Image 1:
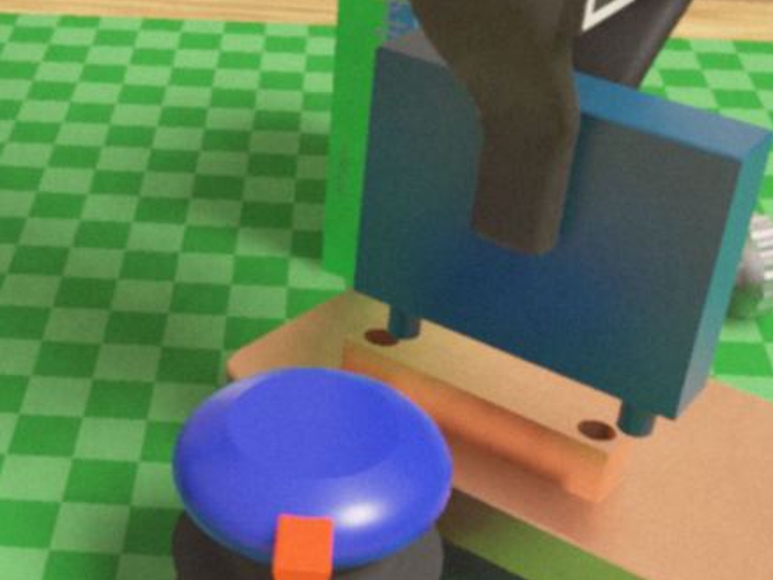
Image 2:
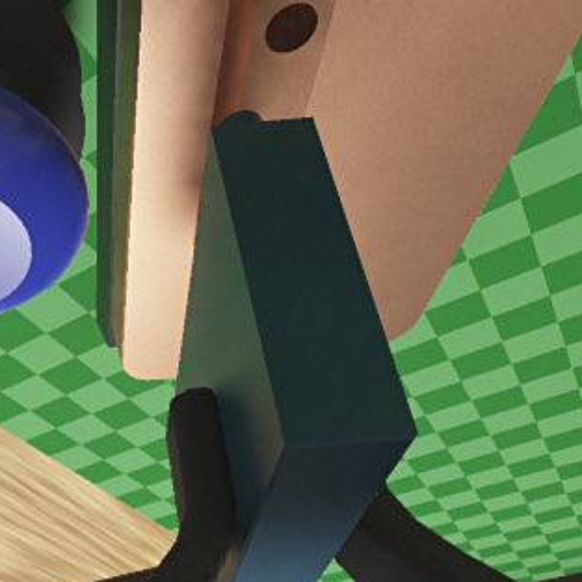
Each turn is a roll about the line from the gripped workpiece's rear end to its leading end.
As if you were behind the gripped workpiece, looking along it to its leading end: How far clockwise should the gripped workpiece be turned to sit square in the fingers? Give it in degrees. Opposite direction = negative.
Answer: 0.0
